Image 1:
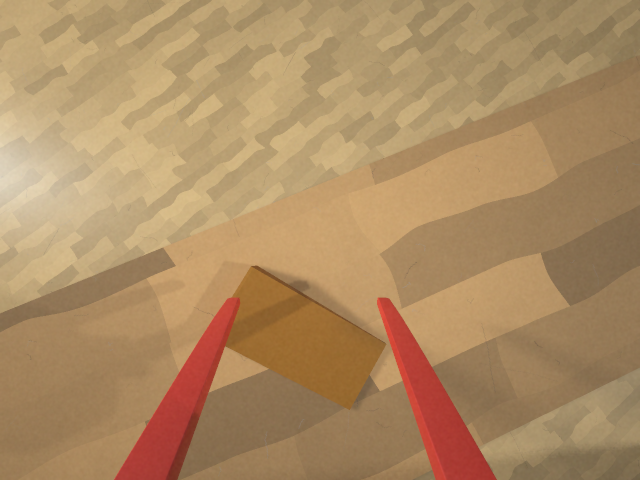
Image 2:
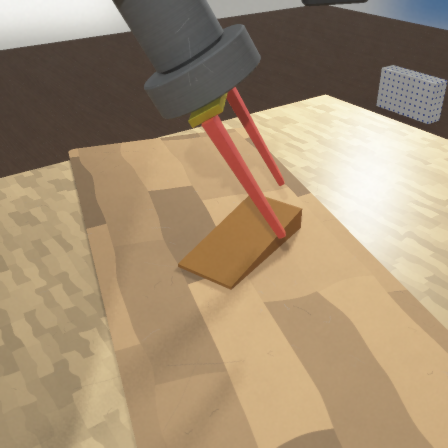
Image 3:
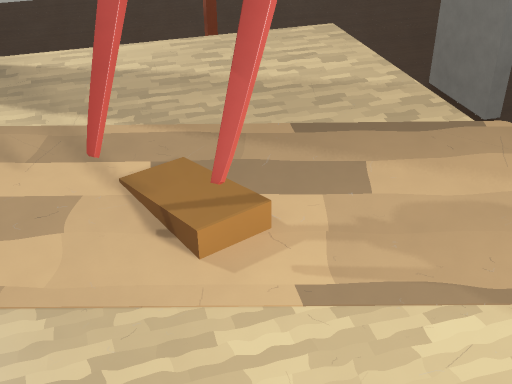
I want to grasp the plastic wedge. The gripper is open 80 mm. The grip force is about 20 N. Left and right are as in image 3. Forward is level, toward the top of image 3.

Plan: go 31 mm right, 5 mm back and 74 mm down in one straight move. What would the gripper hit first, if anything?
The plastic wedge
